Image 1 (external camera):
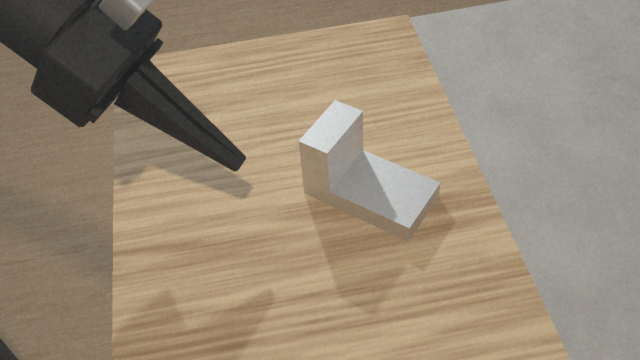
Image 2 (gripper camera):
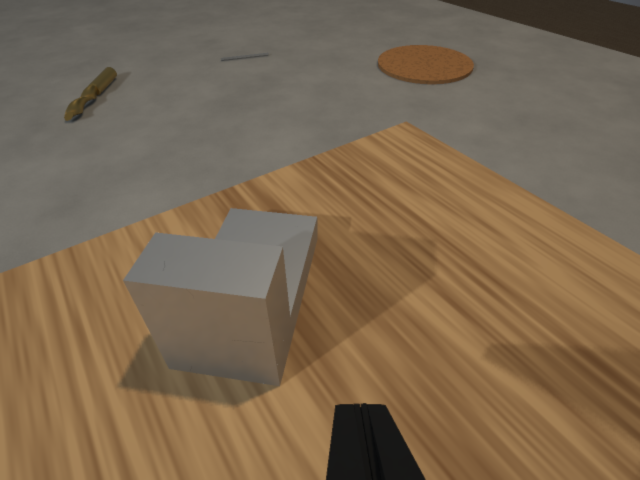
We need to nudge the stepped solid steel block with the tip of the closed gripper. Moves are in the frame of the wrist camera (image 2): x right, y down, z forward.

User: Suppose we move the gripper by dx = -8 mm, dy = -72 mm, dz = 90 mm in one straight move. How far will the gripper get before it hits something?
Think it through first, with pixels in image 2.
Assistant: Path of the gripper's tip: [359, 410] to [327, 198]
Height above the table: 54 mm to 44 mm
Nothing is in the way.
Answer: All the way

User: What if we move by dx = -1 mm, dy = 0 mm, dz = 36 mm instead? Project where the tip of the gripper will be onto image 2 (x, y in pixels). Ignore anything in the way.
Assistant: [349, 371]

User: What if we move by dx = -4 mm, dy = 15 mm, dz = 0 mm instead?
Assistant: [347, 460]

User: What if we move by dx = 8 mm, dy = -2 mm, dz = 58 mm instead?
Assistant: [365, 351]
